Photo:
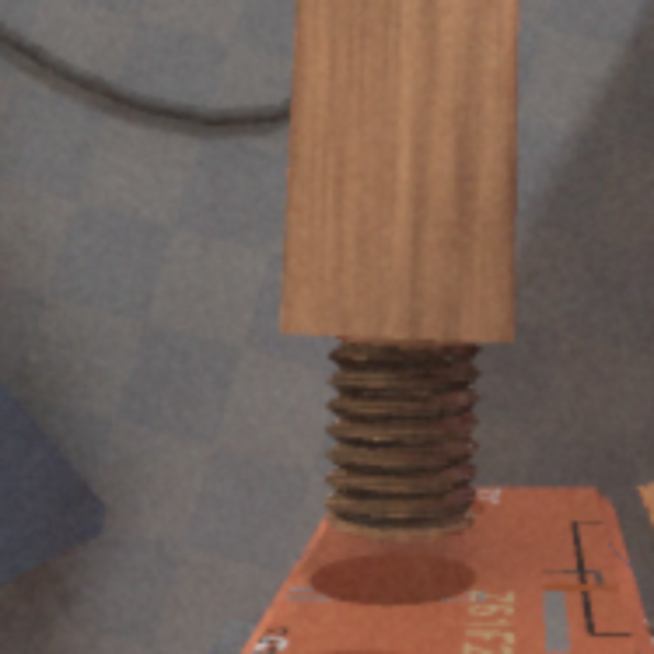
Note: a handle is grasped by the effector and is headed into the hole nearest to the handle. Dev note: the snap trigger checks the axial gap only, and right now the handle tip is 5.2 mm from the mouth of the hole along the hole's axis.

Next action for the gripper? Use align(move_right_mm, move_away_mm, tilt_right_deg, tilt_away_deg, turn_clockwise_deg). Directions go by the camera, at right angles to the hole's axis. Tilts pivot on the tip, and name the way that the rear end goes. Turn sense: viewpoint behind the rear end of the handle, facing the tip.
align(-0.8, -2.5, -2, 0, 0)
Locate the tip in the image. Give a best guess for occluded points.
(400, 522)
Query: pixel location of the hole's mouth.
(393, 577)
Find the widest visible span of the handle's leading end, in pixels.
139
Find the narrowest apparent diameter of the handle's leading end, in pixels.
38
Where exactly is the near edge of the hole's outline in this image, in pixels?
(393, 605)
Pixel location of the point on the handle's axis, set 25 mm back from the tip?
(407, 281)
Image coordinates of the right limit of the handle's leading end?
(469, 524)
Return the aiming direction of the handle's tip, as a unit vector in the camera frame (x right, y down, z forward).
[-0.03, 0.98, 0.19]
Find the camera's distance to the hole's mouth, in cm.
12.5 cm
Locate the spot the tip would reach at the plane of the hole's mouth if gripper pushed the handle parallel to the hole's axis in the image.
(400, 570)
